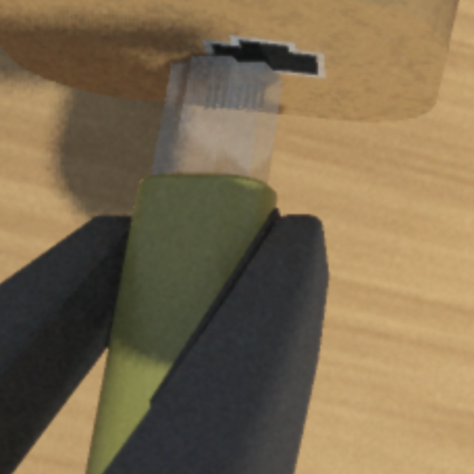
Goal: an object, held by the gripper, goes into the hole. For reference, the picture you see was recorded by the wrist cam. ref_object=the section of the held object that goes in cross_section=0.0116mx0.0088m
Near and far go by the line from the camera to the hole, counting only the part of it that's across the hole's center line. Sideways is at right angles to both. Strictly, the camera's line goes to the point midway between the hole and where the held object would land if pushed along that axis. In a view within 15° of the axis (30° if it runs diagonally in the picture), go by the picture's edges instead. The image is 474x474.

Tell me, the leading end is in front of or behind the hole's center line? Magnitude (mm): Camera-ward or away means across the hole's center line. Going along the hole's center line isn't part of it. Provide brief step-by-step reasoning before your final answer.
Leading end at [228, 70], hole at [266, 59]
Gap along the axis ≈ 0.3 mm
Pushed straight in, it lands at [229, 67]
Its miss has a component of 14.0 px away from the viewer
Scale that way ≈ 2.68 px/mm
Offset = 14.0 / 2.68 = 5.2 mm
So: Behind, 5.2 mm

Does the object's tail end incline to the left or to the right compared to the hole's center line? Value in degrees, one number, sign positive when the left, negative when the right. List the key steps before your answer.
Leading end at [228, 70]
30 mm back along its center line: [190, 311]
If it were straight, that would be at [181, 311]
The difference has a component of 8.7 px to the right
At about 9.26 px/mm, that's 8.7 / 9.26 = 0.9 mm
Its tail end leans asin(0.9 / 30) = 2° that way, so its leading end points to the left
So: -2

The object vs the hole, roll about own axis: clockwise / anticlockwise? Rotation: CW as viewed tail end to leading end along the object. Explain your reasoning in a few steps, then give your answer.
Across its leading end, its midline runs from [183, 70] to [274, 70]
Matched to the hole, that would run from [179, 66] to [276, 74]
So it's rolled about 15° anticlockwise
So: Anticlockwise

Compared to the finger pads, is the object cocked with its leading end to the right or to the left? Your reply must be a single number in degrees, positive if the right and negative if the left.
0
